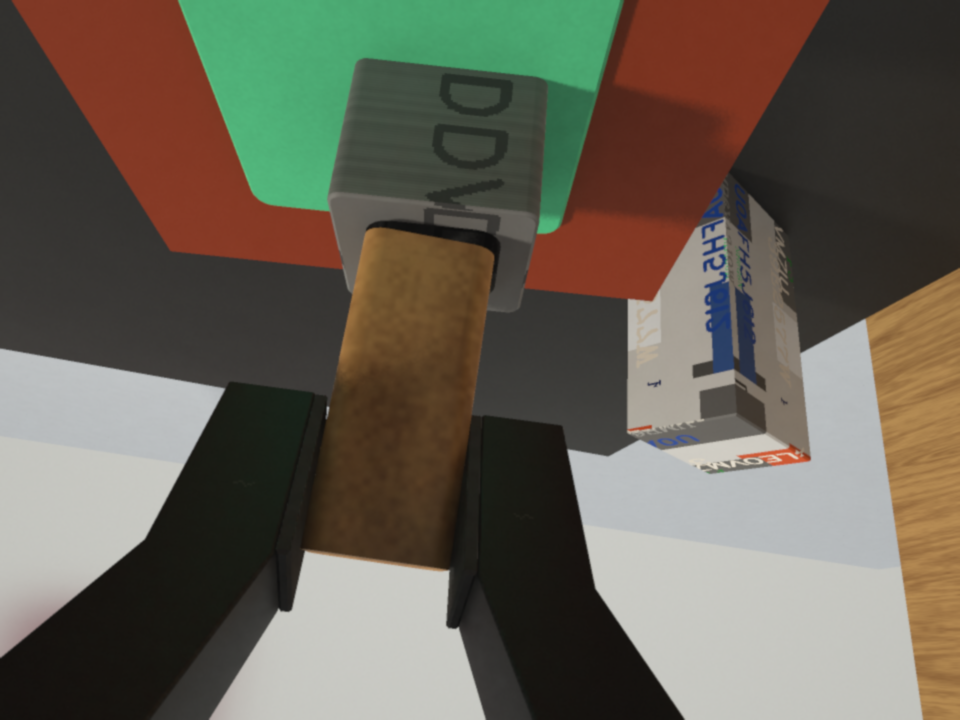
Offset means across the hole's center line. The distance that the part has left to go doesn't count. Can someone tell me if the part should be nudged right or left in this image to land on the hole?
It should be nudged right.

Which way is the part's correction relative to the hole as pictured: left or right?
Right

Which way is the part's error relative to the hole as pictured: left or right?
Left

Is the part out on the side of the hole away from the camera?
No

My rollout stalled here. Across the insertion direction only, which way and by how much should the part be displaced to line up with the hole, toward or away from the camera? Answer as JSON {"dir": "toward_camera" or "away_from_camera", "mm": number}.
{"dir": "away_from_camera", "mm": 1}

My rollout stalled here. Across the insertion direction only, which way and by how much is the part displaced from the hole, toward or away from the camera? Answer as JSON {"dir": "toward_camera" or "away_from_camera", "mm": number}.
{"dir": "toward_camera", "mm": 1}

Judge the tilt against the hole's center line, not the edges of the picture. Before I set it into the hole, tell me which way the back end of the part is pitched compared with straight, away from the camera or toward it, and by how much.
Away from the camera by 5.9°

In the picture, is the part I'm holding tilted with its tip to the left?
No

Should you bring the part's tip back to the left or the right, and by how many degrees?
The left, 2.0°

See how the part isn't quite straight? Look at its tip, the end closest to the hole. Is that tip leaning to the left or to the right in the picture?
Right

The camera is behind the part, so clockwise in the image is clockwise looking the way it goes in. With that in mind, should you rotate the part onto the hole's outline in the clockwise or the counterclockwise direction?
Rotate it in the counterclockwise direction.

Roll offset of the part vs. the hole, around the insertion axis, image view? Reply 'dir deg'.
cw 5.3

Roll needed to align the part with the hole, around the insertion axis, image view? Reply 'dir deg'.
ccw 5.3
